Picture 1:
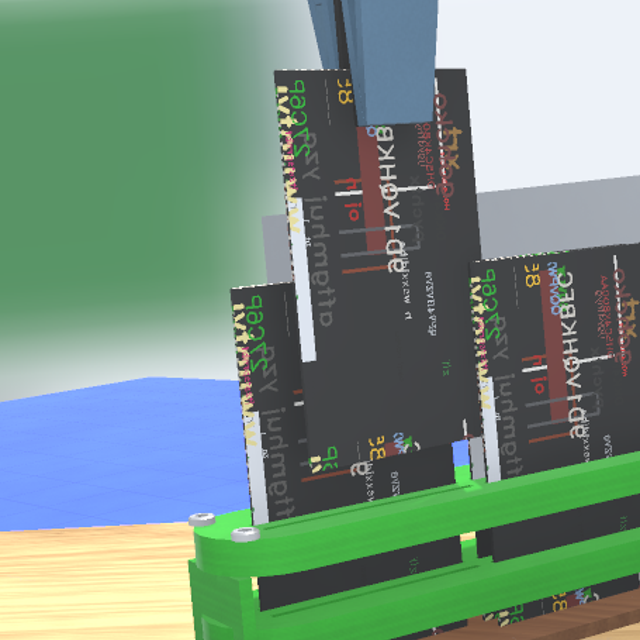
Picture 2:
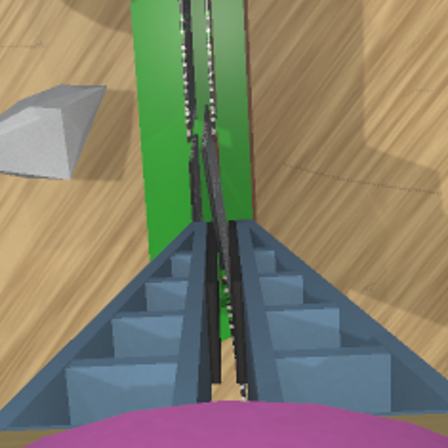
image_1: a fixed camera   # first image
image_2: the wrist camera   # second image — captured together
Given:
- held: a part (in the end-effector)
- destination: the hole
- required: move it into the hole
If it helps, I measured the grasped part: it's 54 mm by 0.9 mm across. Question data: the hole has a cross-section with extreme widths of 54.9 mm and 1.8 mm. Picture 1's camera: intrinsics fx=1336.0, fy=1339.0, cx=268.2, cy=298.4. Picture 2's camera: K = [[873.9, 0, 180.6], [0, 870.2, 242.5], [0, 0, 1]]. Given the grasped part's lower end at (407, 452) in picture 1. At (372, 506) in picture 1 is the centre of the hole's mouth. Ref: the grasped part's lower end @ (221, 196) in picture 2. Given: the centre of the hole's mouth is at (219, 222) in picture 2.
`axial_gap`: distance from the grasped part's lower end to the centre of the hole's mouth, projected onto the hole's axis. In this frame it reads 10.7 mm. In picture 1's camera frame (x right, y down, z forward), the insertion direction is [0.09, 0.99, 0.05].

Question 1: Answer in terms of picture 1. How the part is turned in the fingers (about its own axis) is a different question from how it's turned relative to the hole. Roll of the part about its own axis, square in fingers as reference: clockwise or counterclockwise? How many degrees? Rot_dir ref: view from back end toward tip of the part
Counterclockwise, 6°
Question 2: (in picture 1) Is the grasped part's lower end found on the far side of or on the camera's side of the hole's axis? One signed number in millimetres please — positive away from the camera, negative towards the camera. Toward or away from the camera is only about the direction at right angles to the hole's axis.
4.6
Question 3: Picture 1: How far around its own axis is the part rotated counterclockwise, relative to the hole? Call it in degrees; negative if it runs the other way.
6
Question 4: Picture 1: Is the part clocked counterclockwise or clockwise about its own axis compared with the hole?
Counterclockwise
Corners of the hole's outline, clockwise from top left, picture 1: (264, 528), (467, 485), (471, 486), (268, 529)
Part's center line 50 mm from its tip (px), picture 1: (388, 230)
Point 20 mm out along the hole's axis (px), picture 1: (364, 417)
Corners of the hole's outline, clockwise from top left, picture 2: (211, 134), (218, 133), (227, 305), (221, 305)
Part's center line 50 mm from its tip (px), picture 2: (223, 239)
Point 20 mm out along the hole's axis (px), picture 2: (220, 238)
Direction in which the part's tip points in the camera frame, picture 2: [0.04, -0.25, 0.97]
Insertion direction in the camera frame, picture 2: [0.04, -0.25, 0.97]
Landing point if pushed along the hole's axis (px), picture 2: (221, 189)
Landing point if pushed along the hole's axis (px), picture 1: (411, 499)
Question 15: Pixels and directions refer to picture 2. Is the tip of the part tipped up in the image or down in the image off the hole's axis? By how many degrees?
0°
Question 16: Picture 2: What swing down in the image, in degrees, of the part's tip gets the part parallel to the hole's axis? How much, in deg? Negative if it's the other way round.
0
